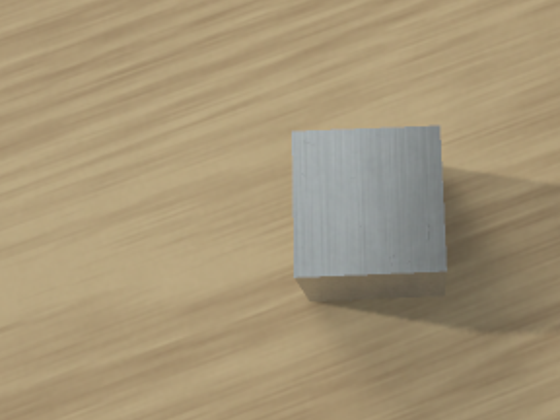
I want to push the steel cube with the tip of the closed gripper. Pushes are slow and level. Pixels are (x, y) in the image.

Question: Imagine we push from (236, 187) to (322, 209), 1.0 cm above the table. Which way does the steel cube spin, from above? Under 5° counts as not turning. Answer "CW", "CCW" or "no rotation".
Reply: no rotation

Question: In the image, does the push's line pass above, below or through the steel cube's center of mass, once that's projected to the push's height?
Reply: Through it

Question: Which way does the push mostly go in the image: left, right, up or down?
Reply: right
